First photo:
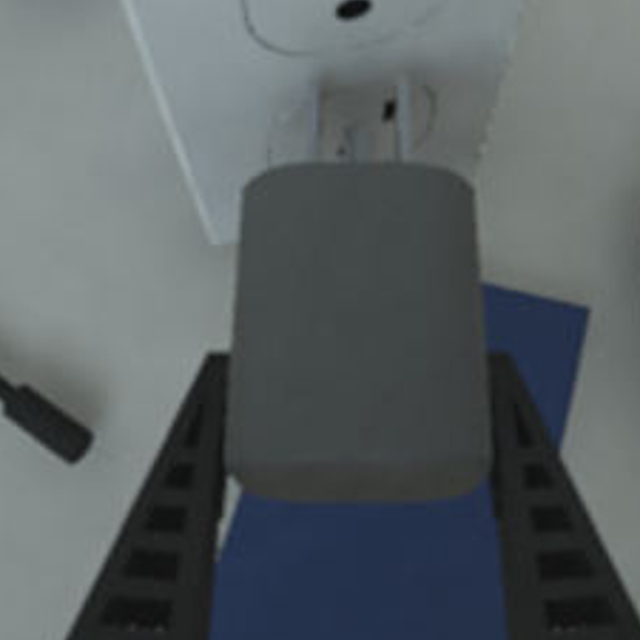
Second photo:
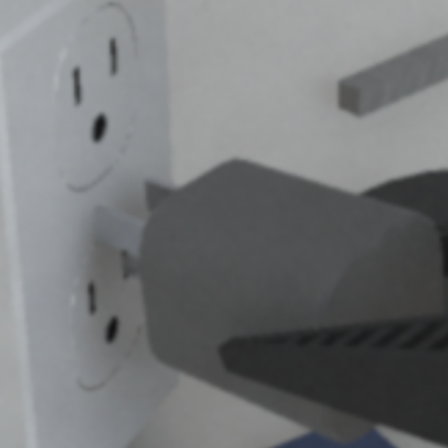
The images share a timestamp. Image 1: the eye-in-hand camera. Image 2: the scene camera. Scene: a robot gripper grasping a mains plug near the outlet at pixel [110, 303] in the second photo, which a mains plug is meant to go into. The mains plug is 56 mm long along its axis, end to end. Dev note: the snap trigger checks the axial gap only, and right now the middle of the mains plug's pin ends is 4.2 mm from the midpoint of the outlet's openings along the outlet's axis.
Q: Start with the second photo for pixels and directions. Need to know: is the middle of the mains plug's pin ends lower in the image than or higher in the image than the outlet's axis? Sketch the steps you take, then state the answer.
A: Tip at (125, 232), outlet at (110, 303)
Gap along the axis ≈ 4.2 mm
Pushed straight in, it lands at (104, 227)
Its miss has a component of 72.8 px toward the top of the picture
Scale that way ≈ 5.49 px/mm
Offset = 72.8 / 5.49 = 13.3 mm
Final answer: higher

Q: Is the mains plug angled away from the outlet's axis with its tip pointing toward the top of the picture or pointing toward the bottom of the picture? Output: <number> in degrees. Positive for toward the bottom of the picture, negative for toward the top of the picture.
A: -6

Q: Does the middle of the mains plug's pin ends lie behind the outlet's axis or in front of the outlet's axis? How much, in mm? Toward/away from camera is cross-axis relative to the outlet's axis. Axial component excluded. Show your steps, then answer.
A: The second photo: tip at (125, 232), outlet at (110, 303)
The first photo: tip at (358, 107), outlet at (352, 134)
Let g be the gap along the axis, d the offset away from the second photo's camera, and s the offset downward in the second photo
s ≈ -13.3 mm
In the second photo it looks -0.7 mm out along the axis: 0.9 g + 0.43 d + 0.01 s = -0.7
In the first photo it looks 2.1 mm across the axis (right is positive): 0.71 d - 0.7 s = 2.1
Solving: g = 4.2 mm, d = -10.2 mm
Final answer: in front, 10.2 mm

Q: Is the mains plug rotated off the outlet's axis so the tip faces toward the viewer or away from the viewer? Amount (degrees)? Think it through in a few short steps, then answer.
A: If it were straight, the mains plug would be seen about 65° from end-on
It's seen about 50° from end-on
Its tail end leans 65 - 50 = 15° toward the viewer, so its tip points away from the viewer
Final answer: away, 15°

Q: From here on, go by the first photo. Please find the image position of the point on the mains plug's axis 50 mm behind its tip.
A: (358, 436)

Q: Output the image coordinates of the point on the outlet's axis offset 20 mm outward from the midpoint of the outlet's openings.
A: (385, 240)

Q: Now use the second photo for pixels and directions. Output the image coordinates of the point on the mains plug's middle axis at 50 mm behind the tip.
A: (352, 317)

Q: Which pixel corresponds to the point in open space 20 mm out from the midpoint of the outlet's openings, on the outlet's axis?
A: (208, 330)

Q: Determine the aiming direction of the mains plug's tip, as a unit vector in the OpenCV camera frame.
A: [-0.68, -0.24, 0.70]

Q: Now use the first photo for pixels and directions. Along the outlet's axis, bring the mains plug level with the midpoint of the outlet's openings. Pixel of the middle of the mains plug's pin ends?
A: (351, 84)
